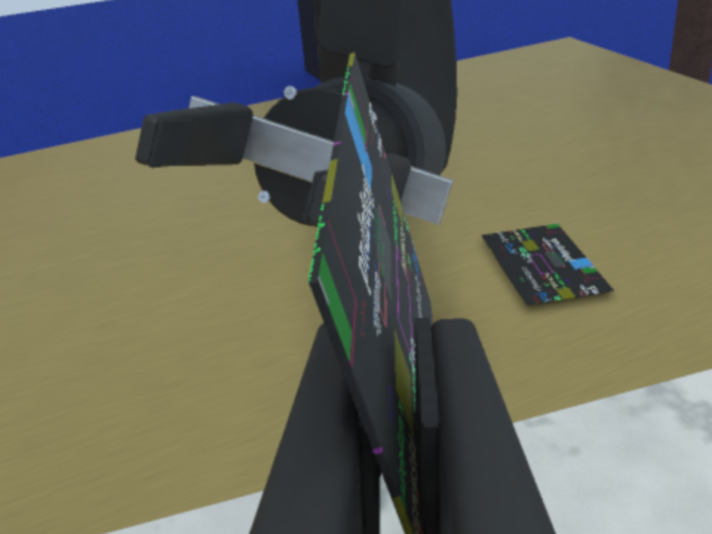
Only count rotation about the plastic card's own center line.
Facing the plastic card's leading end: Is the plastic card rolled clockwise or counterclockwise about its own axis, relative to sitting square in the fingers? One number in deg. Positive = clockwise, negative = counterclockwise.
14.7

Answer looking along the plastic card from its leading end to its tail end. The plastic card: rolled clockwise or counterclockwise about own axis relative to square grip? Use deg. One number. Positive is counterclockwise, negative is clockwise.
-14.7
